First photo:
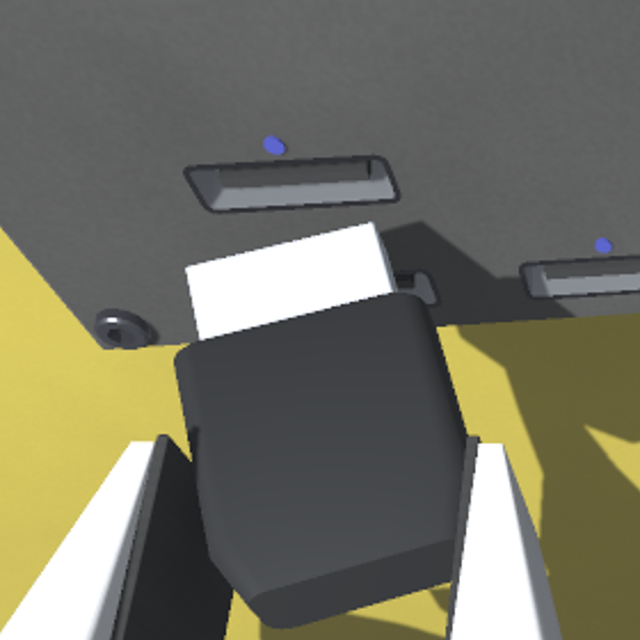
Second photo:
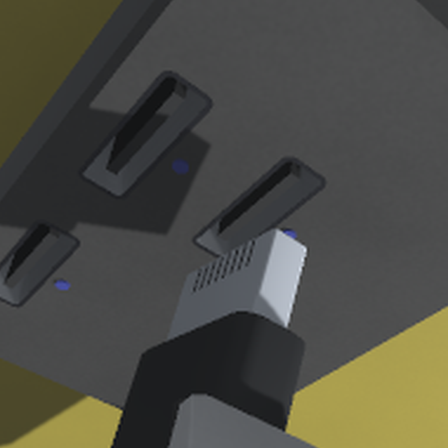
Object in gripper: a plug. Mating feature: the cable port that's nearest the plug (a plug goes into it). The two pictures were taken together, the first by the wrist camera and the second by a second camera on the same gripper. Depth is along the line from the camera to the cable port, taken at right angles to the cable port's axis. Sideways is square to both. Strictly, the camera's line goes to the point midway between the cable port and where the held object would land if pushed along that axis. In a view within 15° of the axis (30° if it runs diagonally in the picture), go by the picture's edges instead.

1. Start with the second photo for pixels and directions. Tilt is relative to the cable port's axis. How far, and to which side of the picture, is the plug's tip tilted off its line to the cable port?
7° to the right
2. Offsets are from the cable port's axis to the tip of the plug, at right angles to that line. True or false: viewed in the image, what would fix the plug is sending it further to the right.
True
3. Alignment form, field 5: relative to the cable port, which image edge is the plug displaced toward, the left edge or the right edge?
Left edge
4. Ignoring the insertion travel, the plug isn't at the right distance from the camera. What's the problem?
It's too close to the camera.
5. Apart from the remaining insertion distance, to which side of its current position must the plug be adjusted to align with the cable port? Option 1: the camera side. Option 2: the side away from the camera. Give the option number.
2
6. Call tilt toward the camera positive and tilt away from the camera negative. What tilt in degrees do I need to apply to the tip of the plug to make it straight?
-12°
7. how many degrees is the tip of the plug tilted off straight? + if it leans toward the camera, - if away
+12°
